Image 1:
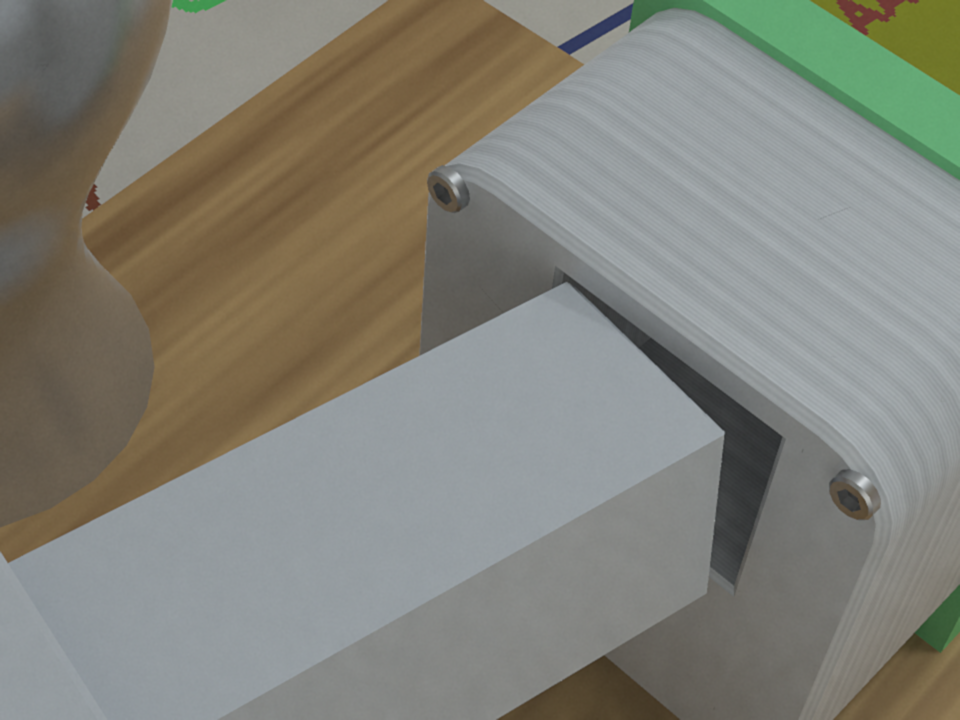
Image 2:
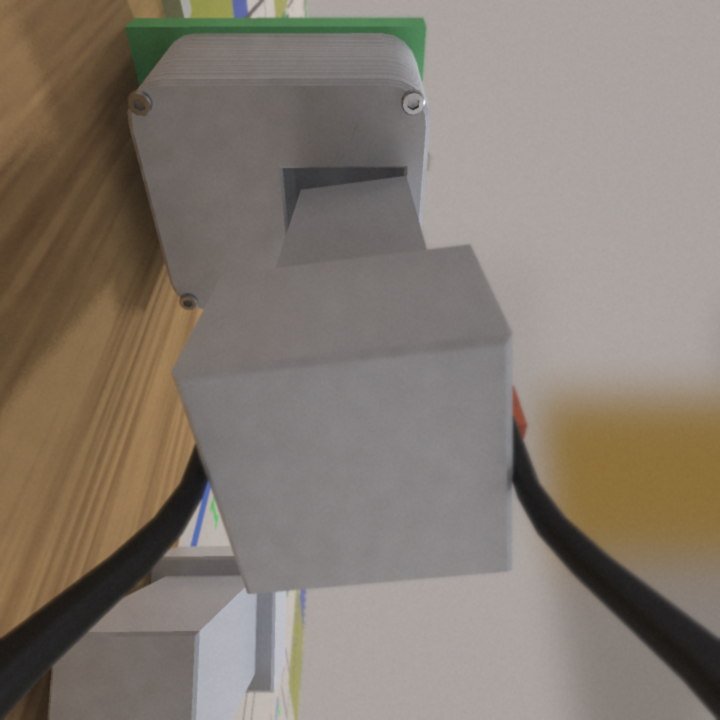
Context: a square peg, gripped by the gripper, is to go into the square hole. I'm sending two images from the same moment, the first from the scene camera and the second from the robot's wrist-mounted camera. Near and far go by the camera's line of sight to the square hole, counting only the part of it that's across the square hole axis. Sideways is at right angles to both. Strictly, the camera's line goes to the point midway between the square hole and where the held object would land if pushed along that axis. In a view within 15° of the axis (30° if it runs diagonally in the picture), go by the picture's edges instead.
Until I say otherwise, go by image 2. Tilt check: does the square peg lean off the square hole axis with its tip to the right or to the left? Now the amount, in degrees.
right, 1 deg
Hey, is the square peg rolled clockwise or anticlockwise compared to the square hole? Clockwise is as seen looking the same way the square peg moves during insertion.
anticlockwise
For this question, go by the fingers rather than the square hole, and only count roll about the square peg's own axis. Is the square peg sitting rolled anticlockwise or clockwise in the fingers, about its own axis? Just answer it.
anticlockwise
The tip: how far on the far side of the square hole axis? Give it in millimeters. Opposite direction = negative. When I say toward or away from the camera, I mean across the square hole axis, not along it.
+1
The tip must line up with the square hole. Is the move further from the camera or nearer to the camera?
nearer
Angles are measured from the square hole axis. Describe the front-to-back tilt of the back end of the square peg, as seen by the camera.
Leaning toward the camera
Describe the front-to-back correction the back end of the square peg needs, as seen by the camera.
Leaning away from the camera
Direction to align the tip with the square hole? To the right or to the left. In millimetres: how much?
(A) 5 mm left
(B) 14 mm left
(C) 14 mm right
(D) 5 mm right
A
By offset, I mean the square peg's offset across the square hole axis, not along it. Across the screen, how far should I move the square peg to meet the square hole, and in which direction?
5 mm to the left
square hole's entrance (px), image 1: x=647, y=436
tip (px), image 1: x=642, y=436
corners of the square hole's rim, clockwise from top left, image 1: x=559, y=273, x=779, y=438, x=730, y=589, x=536, y=434
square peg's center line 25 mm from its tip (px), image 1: x=482, y=524
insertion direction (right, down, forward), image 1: [0.69, -0.55, 0.47]
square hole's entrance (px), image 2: x=344, y=223
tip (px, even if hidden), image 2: x=360, y=233
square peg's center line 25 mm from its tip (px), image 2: x=360, y=262
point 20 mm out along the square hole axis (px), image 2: x=343, y=258
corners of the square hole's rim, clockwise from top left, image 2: x=282, y=169, x=404, y=168, x=399, y=271, x=291, y=271
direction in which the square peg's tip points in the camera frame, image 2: [0.00, -0.51, 0.86]
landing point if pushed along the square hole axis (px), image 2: x=360, y=227
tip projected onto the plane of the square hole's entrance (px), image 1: x=660, y=420
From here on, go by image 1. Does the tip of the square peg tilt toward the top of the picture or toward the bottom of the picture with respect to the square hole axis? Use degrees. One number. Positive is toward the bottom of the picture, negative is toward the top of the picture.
+11
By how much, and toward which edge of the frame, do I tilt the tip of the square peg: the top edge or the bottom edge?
11° toward the top edge
